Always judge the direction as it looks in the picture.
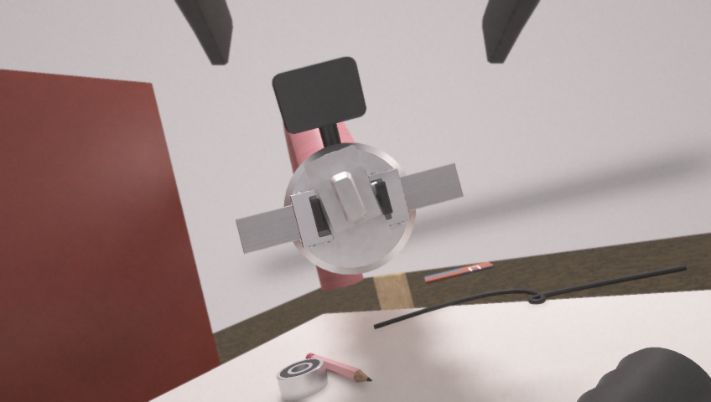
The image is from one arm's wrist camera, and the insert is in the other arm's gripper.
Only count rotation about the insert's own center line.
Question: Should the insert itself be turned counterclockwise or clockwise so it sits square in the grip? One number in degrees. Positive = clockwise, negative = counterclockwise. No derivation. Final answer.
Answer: 8
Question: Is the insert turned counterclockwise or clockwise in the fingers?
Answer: counterclockwise
